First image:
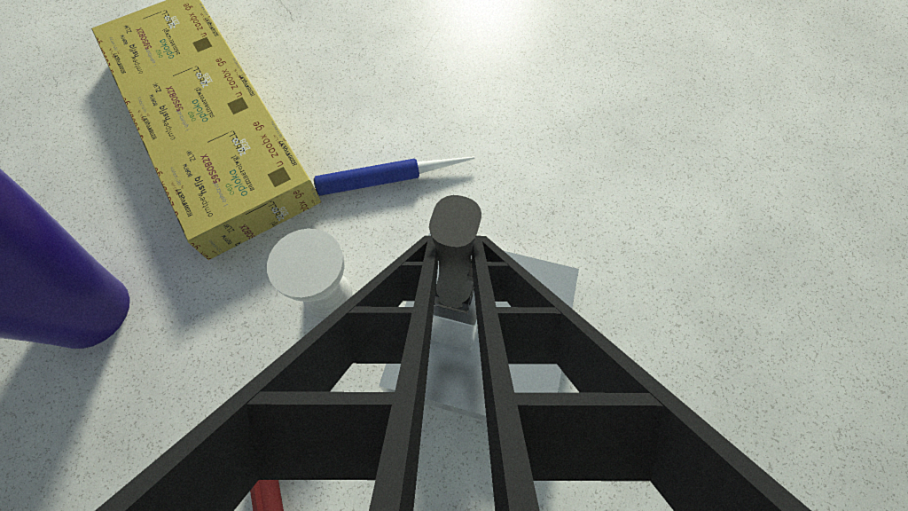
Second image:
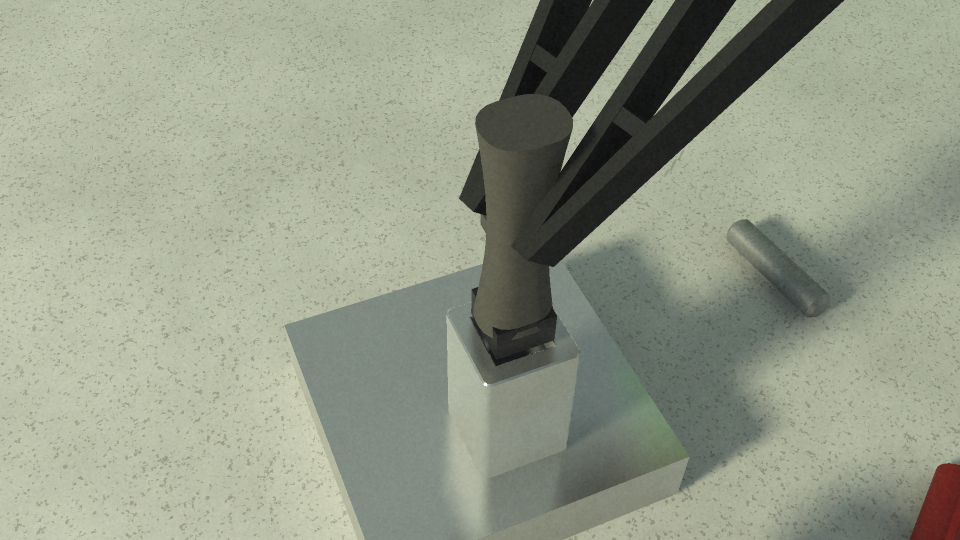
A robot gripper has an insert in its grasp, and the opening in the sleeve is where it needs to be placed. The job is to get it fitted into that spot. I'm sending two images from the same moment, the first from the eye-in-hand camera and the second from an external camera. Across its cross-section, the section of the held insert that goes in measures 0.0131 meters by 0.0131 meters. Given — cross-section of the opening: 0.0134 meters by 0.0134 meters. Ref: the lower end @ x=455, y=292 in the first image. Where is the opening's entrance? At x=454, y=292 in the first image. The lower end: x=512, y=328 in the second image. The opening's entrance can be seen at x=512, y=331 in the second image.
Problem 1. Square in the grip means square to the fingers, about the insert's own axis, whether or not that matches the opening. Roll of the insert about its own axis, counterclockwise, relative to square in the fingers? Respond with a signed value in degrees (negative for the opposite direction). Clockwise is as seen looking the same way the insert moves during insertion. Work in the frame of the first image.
-15

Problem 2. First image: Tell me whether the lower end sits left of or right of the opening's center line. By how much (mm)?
Right, 0.1 mm

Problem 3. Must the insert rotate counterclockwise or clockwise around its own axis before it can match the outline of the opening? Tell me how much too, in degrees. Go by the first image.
0°

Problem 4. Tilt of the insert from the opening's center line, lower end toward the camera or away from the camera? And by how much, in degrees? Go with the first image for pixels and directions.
0°
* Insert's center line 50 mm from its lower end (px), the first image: x=455, y=229
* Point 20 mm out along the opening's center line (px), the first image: x=454, y=272
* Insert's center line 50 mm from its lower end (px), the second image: x=522, y=146
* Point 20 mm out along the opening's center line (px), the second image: x=516, y=267
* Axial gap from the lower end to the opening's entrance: 0.8 mm
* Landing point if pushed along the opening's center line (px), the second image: x=512, y=330
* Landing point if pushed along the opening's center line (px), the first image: x=455, y=292
